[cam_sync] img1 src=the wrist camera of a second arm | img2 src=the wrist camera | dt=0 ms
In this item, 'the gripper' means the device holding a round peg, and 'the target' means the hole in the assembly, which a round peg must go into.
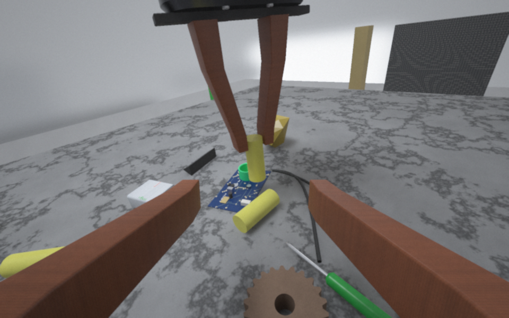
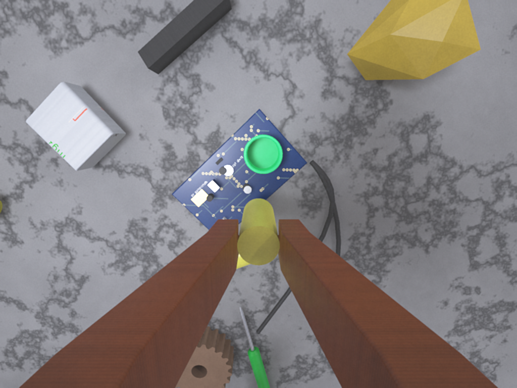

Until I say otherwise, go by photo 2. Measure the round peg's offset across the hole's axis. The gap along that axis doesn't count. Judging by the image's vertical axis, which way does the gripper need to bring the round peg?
Up
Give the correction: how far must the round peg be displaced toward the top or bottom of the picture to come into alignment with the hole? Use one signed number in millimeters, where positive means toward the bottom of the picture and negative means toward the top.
-35.5 mm
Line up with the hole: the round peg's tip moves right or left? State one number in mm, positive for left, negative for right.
-2.9
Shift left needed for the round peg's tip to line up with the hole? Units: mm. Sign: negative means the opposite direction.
-2.9
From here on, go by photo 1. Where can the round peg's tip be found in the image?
[257, 177]
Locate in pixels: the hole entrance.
[247, 167]
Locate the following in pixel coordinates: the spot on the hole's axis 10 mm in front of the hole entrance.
[246, 160]
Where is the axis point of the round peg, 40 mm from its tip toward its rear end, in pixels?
[253, 145]
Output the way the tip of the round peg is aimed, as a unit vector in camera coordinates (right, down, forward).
[0.10, 0.87, 0.48]
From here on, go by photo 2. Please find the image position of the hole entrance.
[263, 154]
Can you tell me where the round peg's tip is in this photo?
[258, 213]
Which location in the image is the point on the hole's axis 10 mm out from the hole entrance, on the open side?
[263, 156]
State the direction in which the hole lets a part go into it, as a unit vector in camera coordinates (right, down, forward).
[0.00, -0.23, 0.97]
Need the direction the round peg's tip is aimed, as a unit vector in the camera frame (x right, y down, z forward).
[0.00, -0.23, 0.97]
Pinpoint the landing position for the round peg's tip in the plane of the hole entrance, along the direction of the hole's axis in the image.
[258, 210]
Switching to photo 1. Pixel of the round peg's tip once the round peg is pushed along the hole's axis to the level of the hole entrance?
[257, 181]
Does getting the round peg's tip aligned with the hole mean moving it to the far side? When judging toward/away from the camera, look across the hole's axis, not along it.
Yes
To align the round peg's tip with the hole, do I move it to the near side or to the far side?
Far side
